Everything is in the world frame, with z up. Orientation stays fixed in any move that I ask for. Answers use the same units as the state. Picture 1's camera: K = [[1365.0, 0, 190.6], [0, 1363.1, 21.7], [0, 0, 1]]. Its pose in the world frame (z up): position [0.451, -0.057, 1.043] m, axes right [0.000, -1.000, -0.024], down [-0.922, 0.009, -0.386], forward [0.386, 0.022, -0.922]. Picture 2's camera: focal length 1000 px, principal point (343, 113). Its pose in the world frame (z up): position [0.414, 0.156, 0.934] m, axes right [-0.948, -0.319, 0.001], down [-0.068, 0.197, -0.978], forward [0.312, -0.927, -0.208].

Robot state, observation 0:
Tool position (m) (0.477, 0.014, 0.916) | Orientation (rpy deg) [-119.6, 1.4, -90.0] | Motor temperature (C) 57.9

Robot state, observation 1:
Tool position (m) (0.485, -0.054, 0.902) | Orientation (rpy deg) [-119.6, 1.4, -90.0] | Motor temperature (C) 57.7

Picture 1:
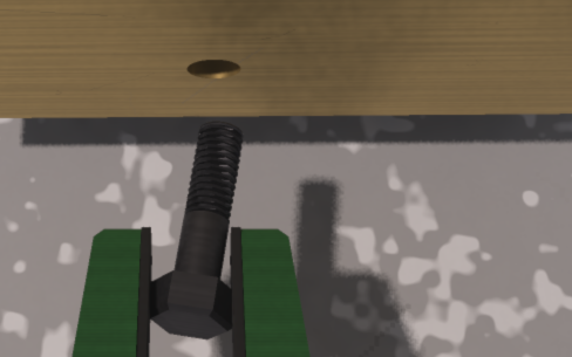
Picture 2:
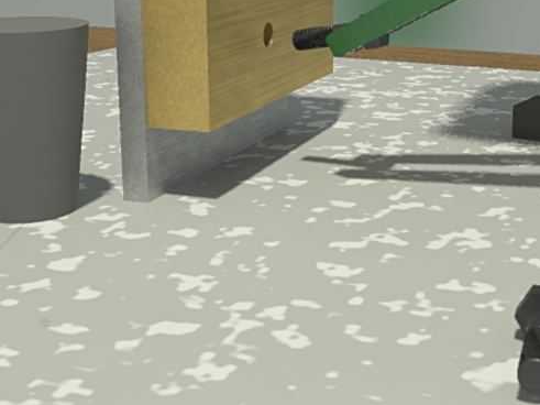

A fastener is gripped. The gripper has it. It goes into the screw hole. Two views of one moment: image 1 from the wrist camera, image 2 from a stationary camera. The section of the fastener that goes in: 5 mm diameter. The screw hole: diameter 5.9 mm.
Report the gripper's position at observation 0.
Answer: (0.477, 0.014, 0.916)
